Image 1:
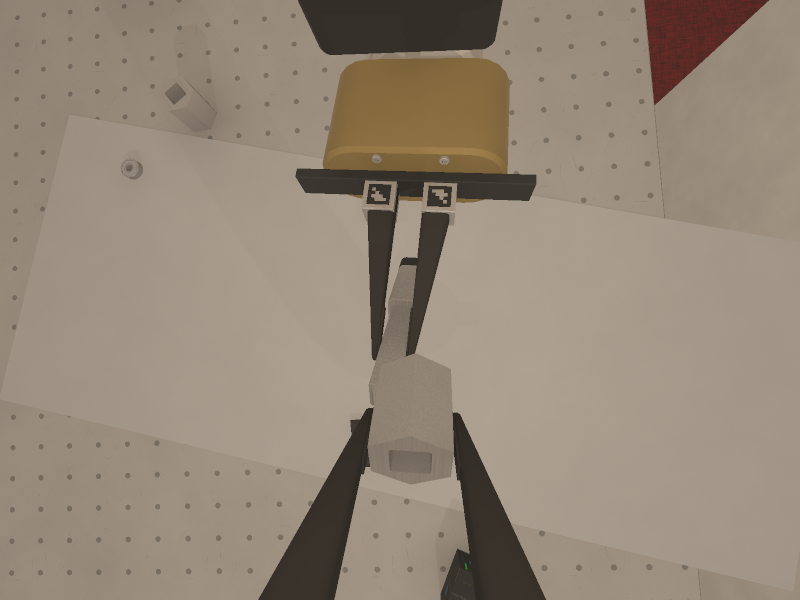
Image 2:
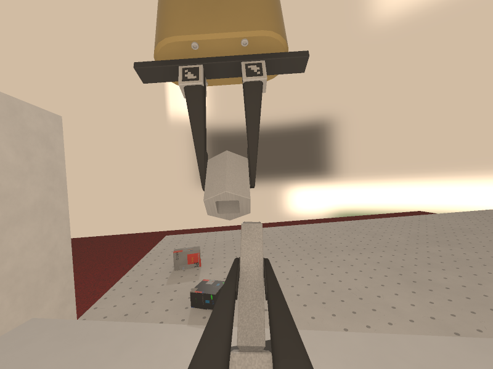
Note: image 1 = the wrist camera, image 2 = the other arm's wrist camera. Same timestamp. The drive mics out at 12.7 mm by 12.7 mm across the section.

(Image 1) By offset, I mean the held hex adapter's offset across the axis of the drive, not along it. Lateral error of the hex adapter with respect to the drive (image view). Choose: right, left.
Right

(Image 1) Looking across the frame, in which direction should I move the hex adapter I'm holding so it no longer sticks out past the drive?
To the left.

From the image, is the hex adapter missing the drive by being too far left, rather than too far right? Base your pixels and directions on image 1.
No

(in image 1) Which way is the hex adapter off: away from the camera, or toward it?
toward

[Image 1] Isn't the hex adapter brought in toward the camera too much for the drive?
Yes

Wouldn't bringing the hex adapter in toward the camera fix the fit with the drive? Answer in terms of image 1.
No

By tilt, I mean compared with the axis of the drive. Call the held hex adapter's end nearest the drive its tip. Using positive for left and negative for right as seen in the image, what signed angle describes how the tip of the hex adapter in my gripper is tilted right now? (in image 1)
4°

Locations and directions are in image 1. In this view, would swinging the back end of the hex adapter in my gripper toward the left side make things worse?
No

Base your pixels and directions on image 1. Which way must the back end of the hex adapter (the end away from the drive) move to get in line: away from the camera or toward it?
Toward it
